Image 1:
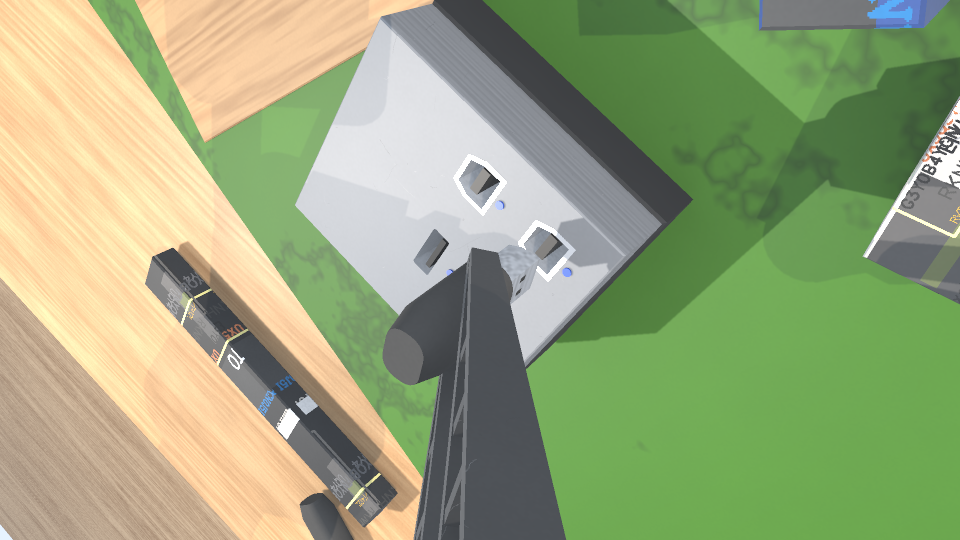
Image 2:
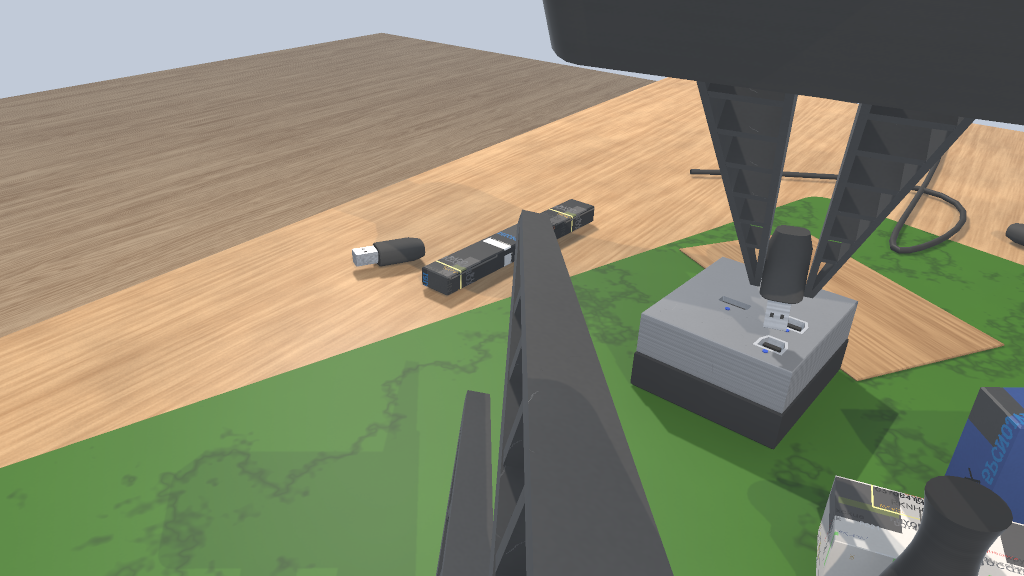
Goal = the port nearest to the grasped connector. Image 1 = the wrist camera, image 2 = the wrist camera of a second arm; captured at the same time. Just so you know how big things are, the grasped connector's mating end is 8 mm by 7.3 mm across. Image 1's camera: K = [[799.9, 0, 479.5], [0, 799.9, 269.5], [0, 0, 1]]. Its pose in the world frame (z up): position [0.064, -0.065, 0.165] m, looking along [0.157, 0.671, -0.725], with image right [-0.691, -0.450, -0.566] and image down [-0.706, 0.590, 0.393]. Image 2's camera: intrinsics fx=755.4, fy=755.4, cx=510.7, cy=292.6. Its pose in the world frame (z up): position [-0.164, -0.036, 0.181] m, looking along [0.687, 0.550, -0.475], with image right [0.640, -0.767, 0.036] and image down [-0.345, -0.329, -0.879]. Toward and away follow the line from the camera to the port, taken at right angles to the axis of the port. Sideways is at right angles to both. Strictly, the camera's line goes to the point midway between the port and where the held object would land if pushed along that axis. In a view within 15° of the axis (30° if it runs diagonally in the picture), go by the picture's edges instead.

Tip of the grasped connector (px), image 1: (520, 263)
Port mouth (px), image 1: (544, 248)
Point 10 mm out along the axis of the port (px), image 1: (518, 267)
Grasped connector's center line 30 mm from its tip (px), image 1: (429, 335)
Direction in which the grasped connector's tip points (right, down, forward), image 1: [0.57, -0.43, 0.70]
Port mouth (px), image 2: (772, 344)
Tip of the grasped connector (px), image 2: (775, 324)
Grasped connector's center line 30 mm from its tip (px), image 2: (789, 250)
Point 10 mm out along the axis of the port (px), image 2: (778, 321)
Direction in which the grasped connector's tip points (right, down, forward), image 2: [0.00, 0.88, 0.47]
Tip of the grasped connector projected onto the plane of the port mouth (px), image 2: (771, 343)
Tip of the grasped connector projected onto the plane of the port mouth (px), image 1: (540, 249)

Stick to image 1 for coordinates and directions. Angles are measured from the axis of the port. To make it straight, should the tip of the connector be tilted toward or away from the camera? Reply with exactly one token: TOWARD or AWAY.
AWAY

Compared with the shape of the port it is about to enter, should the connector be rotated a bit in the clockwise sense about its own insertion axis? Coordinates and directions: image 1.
Yes

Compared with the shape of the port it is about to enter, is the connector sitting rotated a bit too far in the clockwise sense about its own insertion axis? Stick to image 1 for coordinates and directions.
No

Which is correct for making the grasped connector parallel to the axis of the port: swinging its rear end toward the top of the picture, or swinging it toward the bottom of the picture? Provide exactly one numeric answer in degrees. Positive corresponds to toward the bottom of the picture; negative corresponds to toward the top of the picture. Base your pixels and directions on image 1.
-1

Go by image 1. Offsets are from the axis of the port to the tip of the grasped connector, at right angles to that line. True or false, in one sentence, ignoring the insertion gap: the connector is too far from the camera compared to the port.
True, it is too far from the camera.

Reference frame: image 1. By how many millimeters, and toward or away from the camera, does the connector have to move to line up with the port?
0.8 mm toward the camera.
